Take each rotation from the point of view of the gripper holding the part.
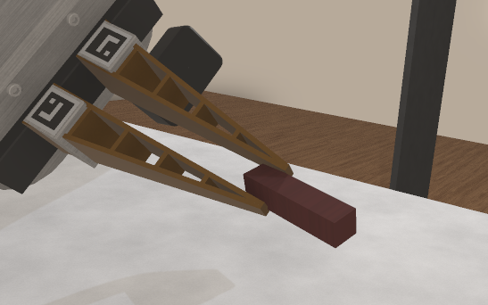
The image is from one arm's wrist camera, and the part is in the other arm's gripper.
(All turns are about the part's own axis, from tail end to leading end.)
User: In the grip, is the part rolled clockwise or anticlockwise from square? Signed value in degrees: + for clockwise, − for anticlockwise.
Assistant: -32
